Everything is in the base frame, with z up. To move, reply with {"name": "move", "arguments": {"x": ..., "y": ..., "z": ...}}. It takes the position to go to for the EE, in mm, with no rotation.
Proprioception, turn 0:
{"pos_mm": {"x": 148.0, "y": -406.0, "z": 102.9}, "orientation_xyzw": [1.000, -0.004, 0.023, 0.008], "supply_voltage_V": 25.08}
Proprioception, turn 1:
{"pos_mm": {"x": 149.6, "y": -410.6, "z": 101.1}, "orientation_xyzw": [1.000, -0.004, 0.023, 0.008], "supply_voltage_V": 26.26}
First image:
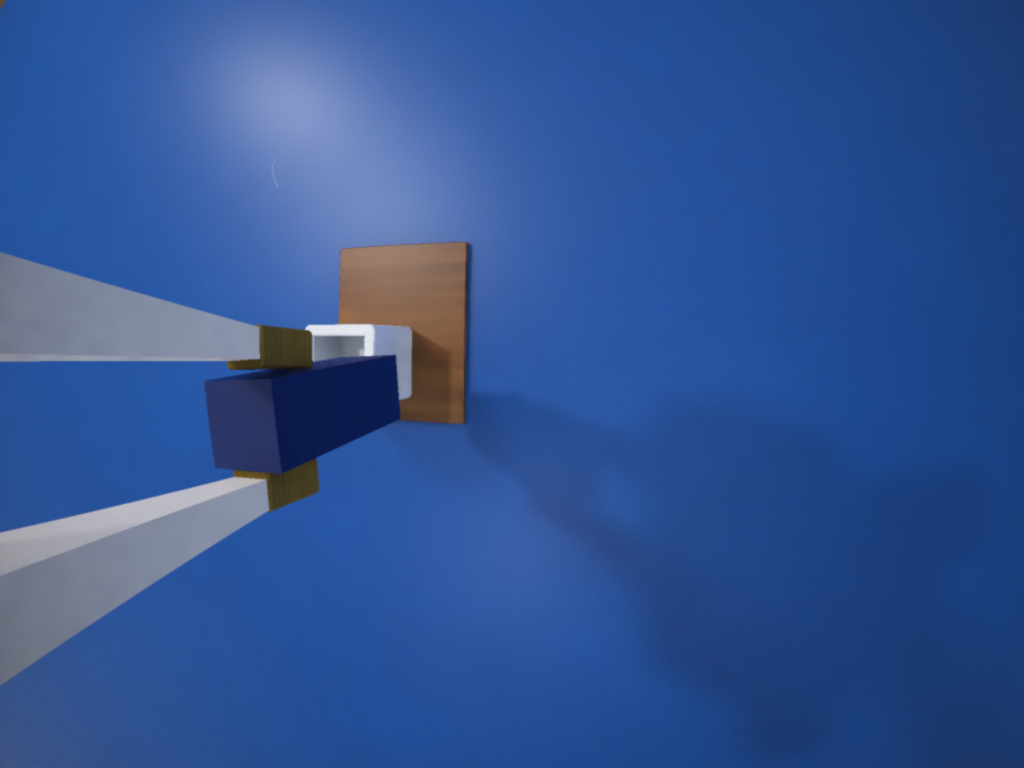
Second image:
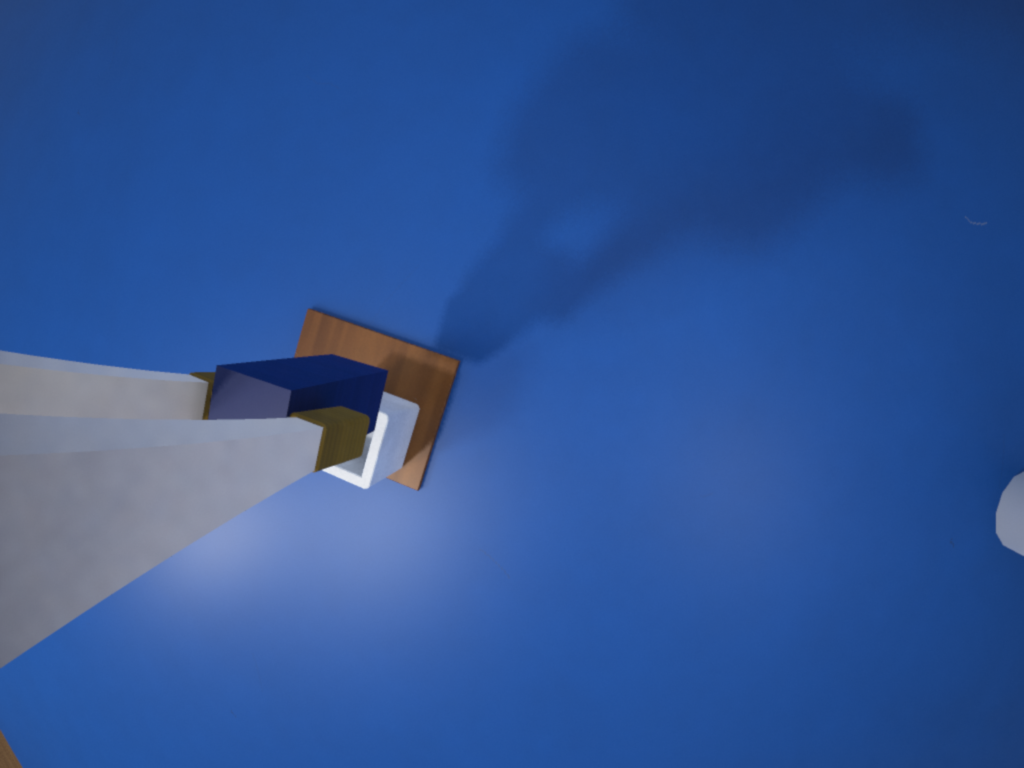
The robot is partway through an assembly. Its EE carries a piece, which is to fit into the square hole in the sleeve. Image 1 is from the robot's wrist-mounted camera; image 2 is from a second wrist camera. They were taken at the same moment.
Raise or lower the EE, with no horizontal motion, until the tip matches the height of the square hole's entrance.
{"name": "move", "arguments": {"x": 149.6, "y": -410.6, "z": 84.8}}
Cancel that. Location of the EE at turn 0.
{"x": 148.0, "y": -406.0, "z": 102.9}
